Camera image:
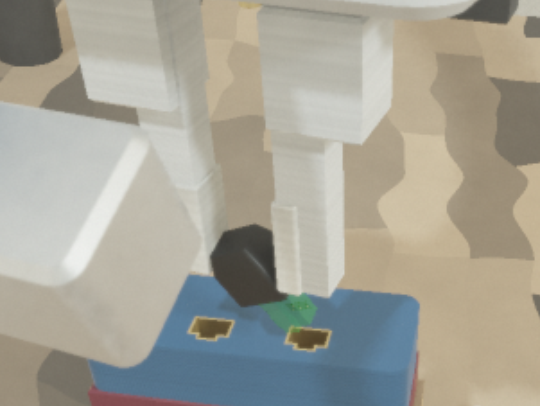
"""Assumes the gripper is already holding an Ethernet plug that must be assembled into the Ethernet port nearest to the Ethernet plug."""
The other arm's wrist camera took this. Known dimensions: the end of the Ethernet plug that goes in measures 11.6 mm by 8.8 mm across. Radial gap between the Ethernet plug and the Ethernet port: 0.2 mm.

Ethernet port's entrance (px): (308, 337)
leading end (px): (299, 319)
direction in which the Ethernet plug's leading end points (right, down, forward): [0.53, 0.60, 0.60]
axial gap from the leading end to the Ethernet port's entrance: 11.3 mm
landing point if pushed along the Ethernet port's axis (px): (300, 347)
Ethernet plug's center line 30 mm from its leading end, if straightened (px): (294, 236)

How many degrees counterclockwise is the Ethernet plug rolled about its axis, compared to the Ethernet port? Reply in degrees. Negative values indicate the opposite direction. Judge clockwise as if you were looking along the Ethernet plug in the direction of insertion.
-12

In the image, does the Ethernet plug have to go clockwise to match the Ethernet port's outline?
No.

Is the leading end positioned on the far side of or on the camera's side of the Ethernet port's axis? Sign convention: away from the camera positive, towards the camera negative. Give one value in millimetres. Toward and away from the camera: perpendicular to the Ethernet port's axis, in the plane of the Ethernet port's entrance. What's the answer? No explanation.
-4.6

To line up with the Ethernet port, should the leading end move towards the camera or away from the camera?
away

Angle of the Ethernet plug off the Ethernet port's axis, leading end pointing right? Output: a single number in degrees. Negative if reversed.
30

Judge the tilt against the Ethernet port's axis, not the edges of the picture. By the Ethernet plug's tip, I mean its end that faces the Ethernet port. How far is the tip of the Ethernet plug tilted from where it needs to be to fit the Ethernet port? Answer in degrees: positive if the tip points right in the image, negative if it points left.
+30°
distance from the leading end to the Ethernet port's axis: 5.3 mm
